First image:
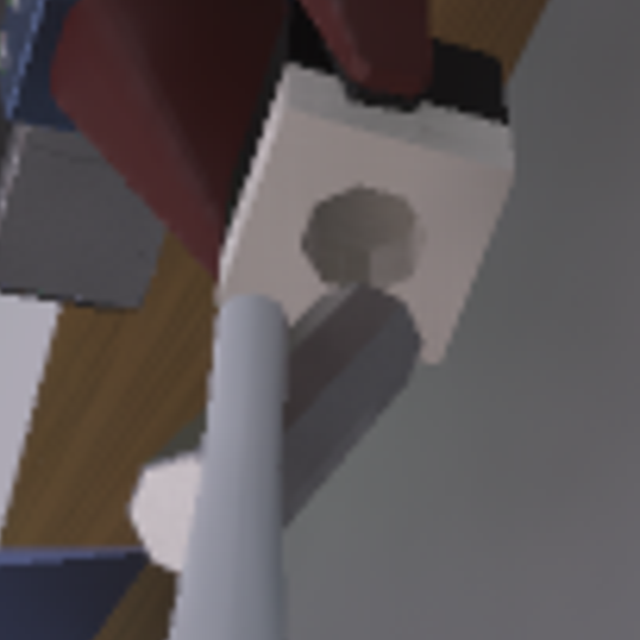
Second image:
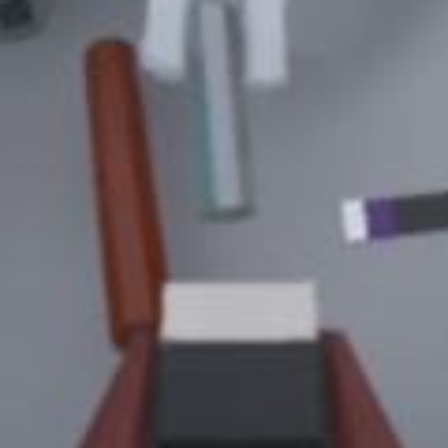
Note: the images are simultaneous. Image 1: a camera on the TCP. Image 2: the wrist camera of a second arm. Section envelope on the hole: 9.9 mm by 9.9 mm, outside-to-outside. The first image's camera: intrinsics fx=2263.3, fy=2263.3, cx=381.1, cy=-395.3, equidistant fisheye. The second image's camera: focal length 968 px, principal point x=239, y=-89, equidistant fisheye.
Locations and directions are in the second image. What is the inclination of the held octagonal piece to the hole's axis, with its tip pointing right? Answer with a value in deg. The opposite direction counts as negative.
5

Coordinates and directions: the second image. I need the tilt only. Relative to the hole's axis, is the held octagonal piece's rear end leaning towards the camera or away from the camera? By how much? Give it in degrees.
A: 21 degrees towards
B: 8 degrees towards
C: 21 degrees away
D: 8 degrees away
A

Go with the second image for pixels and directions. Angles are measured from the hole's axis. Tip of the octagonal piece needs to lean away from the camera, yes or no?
No

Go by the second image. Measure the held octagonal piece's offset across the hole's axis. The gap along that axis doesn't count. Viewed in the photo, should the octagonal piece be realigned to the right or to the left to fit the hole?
Right
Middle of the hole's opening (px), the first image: x=363, y=241
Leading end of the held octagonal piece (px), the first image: x=366, y=337
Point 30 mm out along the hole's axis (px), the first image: x=365, y=443
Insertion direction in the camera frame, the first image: [-0.01, -0.23, 0.97]
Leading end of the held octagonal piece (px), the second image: x=229, y=215
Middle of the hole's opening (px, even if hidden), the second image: x=239, y=318
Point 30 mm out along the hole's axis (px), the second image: x=239, y=156
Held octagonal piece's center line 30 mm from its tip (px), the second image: x=214, y=40
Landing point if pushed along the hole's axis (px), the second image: x=228, y=317
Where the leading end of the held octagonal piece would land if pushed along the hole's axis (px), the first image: x=365, y=224

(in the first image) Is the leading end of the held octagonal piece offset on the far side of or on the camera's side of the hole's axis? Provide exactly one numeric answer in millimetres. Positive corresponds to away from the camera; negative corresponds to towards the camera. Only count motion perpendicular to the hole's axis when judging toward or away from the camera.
-1.6

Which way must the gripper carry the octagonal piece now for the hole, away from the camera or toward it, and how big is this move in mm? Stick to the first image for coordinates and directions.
Away from the camera, 1.6 mm.
